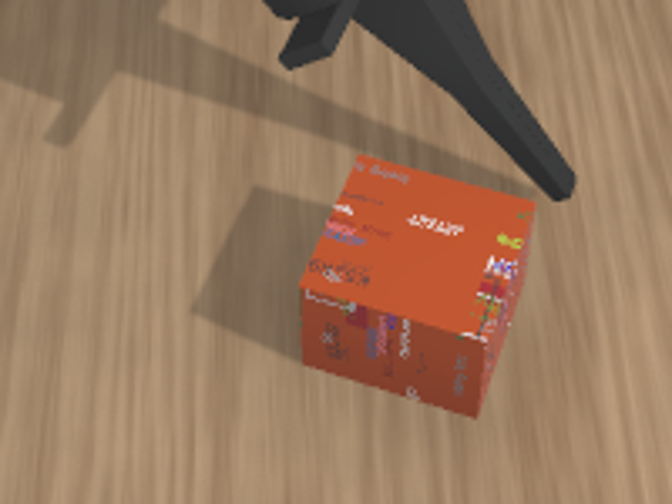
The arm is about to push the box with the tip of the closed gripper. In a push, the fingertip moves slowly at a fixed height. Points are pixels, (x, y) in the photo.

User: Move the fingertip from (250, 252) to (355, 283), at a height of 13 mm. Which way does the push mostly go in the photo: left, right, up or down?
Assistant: right

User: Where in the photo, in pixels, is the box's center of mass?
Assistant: (417, 285)

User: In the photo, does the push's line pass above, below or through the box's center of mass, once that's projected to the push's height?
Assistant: Through it

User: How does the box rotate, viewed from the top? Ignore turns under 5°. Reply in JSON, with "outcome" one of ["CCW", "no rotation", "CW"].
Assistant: {"outcome": "no rotation"}
